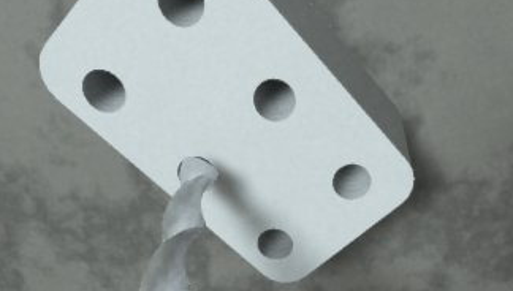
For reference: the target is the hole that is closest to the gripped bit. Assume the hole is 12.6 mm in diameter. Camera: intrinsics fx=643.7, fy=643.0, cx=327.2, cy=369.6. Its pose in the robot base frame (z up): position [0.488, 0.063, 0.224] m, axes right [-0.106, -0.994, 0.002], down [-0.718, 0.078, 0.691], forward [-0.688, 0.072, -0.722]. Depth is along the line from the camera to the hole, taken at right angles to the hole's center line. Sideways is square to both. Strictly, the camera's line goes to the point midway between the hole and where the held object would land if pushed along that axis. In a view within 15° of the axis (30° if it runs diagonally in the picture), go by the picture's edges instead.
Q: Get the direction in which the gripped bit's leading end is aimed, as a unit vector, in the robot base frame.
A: [0.00, 0.00, -1.00]
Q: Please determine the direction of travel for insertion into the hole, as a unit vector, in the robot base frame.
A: [0.00, 0.00, -1.00]
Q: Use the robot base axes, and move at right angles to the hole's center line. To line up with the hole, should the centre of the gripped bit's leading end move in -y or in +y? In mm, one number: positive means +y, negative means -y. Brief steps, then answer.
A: Move right ≈ -0.6 mm, along [-0.48, -0.87, 0.00]
Move away from the camera ≈ 6.8 mm, along [-0.87, 0.48, 0.00]
y: -0.6 × -0.87 + 6.8 × 0.48 = 3.8 mm
=> 3.8
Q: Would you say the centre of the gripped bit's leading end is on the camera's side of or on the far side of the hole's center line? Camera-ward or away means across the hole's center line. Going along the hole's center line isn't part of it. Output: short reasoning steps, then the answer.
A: Leading end at [201, 167], hole at [197, 174]
Gap along the axis ≈ 7.5 mm
Pushed straight in, it lands at [204, 156]
Its miss has a component of 19.5 px towards the camera
Scale that way ≈ 2.85 px/mm
Offset = 19.5 / 2.85 = 6.8 mm
=> camera's side
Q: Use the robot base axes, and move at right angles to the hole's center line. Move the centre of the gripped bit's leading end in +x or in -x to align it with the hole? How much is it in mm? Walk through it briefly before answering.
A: Move right ≈ -0.6 mm, along [-0.48, -0.87, 0.00]
Move away from the camera ≈ 6.8 mm, along [-0.87, 0.48, 0.00]
x: -0.6 × -0.48 + 6.8 × -0.87 = -5.6 mm
=> -x, 5.6 mm
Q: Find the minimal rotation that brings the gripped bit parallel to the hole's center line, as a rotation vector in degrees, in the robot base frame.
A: [0, 0, 0]
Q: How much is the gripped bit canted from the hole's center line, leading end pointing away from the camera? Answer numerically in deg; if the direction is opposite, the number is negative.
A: 0
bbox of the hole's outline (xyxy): [177, 156, 216, 192]
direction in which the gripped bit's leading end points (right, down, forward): [0.00, -0.69, 0.72]
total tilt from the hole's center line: 0°
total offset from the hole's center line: 6.9 mm
